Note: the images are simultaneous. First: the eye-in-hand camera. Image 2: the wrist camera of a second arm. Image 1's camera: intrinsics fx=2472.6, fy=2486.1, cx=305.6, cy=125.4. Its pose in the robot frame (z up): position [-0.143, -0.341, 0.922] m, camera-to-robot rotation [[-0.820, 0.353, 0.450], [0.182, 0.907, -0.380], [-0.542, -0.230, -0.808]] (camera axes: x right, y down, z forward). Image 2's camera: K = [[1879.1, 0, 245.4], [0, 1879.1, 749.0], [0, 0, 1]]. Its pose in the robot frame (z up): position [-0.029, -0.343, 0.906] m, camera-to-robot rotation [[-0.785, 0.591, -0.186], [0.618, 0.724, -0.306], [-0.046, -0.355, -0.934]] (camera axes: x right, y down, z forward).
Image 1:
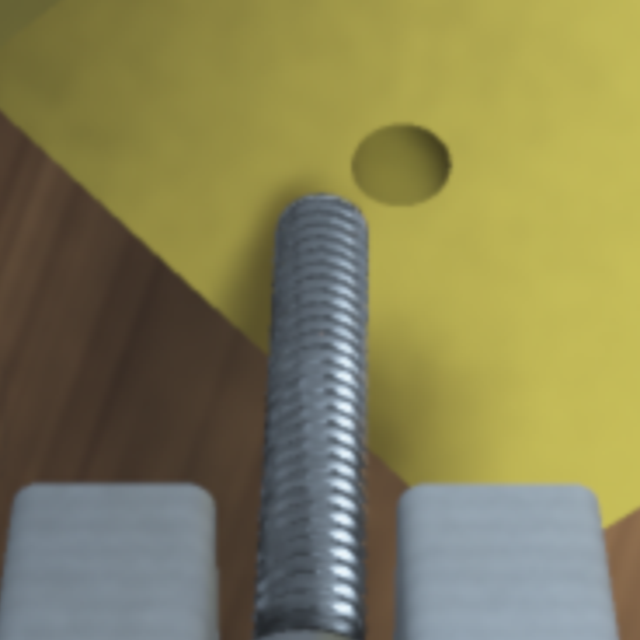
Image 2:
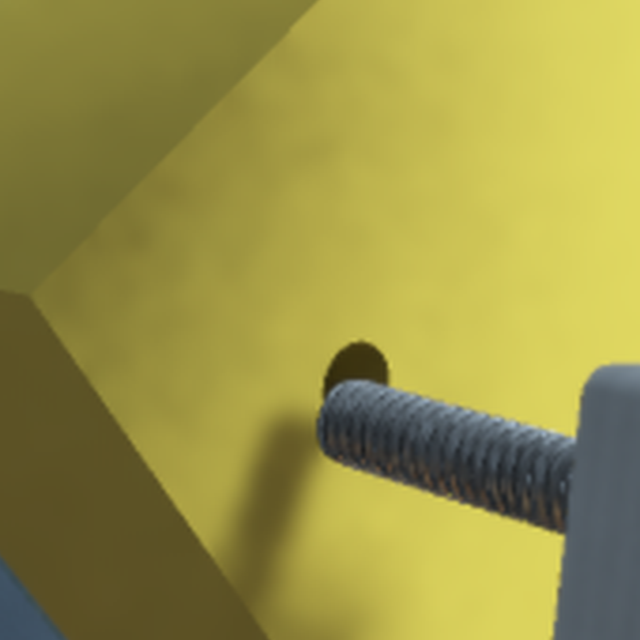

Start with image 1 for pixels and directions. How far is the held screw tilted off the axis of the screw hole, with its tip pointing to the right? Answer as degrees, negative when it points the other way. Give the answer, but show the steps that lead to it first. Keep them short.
Tip at [322, 228]
30 mm back along its center line: [311, 571]
If it were straight, that would be at [325, 561]
The difference has a component of 14.7 px to the left
At about 18.87 px/mm, that's 14.7 / 18.87 = 0.8 mm
Its back end leans asin(0.8 / 30) = 2° that way, so its tip points to the right
So: 2

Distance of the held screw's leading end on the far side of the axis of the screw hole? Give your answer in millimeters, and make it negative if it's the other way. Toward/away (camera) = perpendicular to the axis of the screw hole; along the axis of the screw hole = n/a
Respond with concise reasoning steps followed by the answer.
Image 1: tip at [322, 228], screw hole at [401, 165]
Image 2: tip at [346, 421], screw hole at [356, 386]
Let g be the gap along the axis, d the offset away from image 1's camera, and s the offset to the right in image 1
s ≈ -5.2 mm
In image 1 it looks 3.6 mm out along the axis: 0.56 g + 0.83 d + 0.02 s = 3.6
In image 2 it looks 2.4 mm across the axis (down is positive): 0.97 d - 0.24 s = 2.4
Solving: g = 4.9 mm, d = 1.2 mm
So: 1.2

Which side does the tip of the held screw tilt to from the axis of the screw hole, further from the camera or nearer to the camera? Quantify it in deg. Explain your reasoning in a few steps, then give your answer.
Tip at [322, 228]
30 mm back along its center line: [311, 571]
If it were straight, that would be at [325, 561]
The difference has a component of 10.1 px further from the camera
At about 14.01 px/mm, that's 10.1 / 14.01 = 0.7 mm
Its back end leans asin(0.7 / 30) = 1° that way, so its tip points nearer to the camera
So: 1° nearer

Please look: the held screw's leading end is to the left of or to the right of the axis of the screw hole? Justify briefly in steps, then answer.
Tip at [322, 228], screw hole at [401, 165]
Gap along the axis ≈ 4.9 mm
Pushed straight in, it lands at [321, 183]
Its miss has a component of 80.0 px to the left
Scale that way ≈ 15.5 px/mm
Offset = 80.0 / 15.5 = 5.2 mm
So: Left
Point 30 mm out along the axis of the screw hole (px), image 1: [419, 479]
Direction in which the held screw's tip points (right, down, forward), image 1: [0.02, -0.57, 0.82]
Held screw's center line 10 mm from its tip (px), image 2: [446, 450]
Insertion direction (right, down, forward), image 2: [-0.62, -0.29, 0.73]
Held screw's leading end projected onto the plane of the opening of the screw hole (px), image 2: [300, 409]
